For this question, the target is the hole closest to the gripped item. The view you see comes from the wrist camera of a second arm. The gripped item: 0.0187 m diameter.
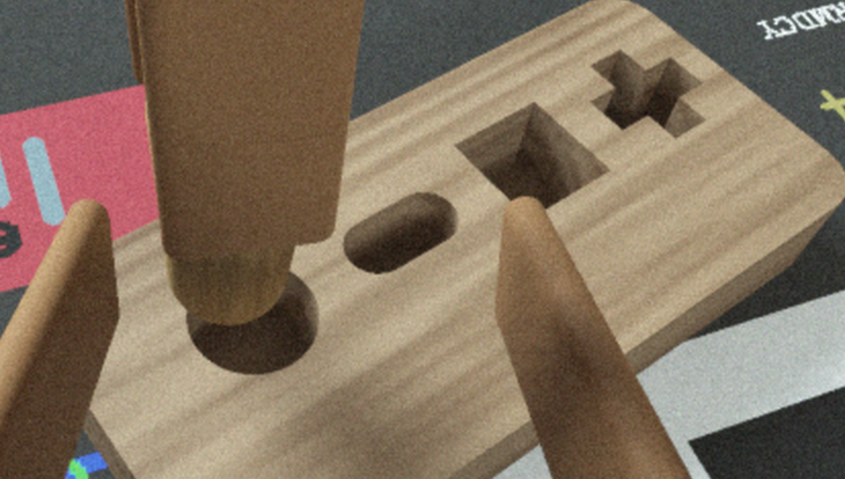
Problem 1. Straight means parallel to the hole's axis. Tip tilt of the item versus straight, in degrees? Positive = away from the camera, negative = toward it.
+16.9°

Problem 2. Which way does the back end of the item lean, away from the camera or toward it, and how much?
Toward the camera, 16.9 degrees.

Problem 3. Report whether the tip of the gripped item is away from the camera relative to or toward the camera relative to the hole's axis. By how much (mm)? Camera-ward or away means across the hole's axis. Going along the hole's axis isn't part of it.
toward, 1 mm

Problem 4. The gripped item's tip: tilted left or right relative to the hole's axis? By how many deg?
left, 1.7°

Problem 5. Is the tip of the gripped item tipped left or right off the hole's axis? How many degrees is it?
left, 1.7°

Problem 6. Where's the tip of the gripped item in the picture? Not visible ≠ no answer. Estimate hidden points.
(227, 270)

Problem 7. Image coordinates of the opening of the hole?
(253, 316)

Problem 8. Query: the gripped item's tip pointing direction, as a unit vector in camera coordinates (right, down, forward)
[-0.09, 0.29, 0.95]

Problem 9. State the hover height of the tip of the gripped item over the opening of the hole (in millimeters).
15 mm

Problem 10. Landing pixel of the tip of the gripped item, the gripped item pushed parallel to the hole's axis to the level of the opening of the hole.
(228, 320)

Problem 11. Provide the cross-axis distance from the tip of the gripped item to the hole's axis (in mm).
4 mm
